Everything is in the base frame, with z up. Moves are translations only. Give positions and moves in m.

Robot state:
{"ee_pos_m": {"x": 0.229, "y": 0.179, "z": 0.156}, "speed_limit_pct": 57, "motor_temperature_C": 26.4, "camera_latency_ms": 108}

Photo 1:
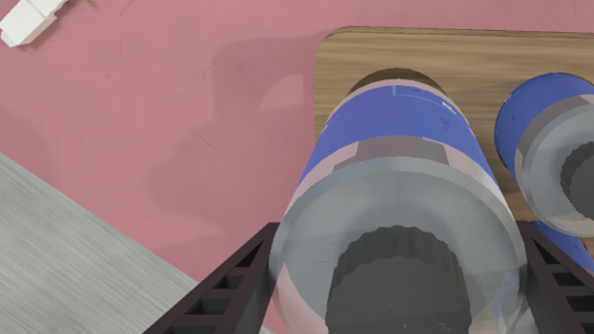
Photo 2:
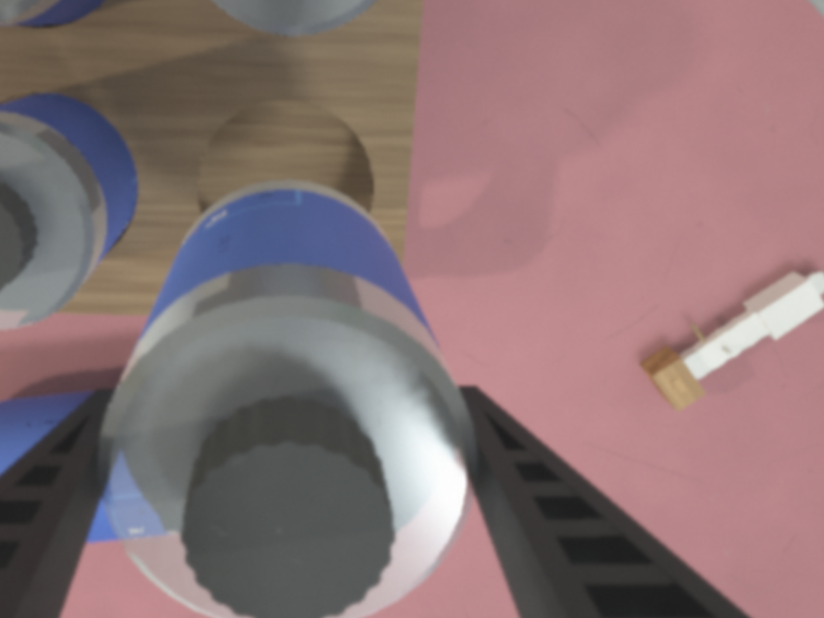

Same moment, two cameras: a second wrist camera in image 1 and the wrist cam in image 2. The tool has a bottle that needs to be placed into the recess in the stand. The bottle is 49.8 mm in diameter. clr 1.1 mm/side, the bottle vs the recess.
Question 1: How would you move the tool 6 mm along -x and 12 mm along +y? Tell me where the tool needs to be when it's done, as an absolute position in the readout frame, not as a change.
{"x": 0.223, "y": 0.191, "z": 0.156}
